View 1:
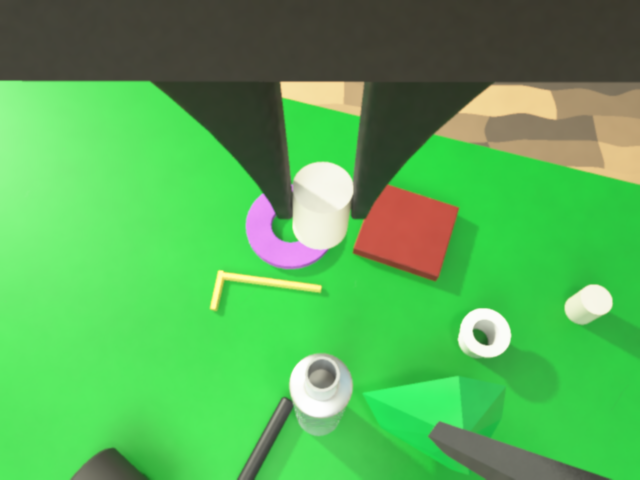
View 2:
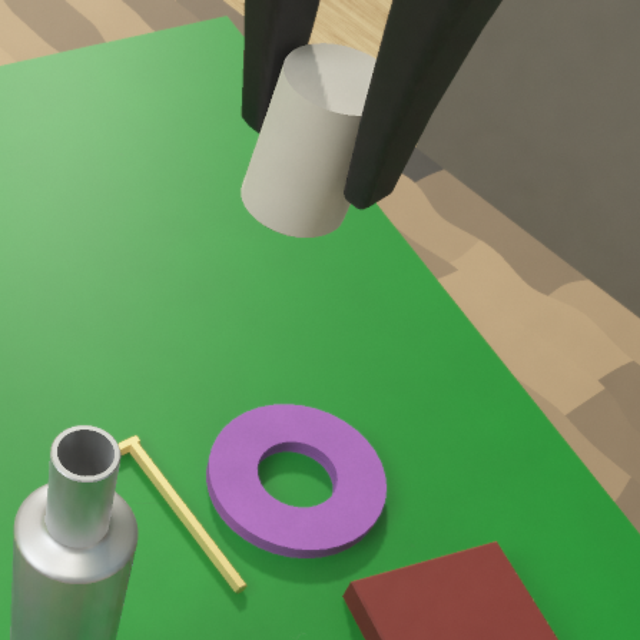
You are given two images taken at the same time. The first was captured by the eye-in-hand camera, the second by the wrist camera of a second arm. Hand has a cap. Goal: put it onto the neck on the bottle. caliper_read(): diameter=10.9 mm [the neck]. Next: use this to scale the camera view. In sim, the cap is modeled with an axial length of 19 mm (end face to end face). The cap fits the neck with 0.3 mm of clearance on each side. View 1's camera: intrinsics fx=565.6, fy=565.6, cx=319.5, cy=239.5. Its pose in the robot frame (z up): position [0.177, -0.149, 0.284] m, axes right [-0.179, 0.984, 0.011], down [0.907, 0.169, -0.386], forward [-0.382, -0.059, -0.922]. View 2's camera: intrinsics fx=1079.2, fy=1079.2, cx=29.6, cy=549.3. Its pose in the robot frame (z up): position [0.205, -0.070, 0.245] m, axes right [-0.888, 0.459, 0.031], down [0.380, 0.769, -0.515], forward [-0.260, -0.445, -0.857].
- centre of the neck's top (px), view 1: [322, 373]
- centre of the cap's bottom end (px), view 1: [320, 225]
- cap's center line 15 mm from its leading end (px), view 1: [322, 196]
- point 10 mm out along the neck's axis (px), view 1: [322, 367]
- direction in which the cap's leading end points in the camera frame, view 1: [-0.04, 0.47, 0.88]
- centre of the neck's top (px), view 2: [85, 452]
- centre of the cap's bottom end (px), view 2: [292, 202]
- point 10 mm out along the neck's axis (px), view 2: [90, 412]
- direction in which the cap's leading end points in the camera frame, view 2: [-0.12, 0.54, 0.83]
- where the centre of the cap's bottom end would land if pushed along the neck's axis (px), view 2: [249, 345]
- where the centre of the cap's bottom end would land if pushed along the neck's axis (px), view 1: [319, 263]
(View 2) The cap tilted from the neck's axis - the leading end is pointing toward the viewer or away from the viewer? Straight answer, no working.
toward
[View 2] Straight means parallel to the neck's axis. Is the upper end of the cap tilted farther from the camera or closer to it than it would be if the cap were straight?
farther
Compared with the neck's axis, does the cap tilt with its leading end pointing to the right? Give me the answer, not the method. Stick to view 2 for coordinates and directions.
no
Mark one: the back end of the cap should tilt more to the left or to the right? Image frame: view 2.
left
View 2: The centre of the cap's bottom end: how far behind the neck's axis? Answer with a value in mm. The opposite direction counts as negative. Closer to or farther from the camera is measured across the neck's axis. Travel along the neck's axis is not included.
28.4
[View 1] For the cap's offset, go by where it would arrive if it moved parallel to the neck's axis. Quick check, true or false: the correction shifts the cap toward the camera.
True
